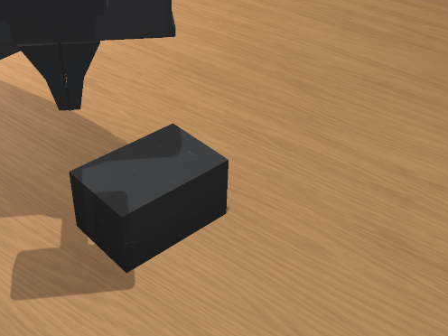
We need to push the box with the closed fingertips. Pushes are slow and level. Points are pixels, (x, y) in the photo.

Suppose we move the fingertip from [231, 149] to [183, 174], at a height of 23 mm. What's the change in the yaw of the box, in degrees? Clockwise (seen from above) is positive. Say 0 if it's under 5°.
0
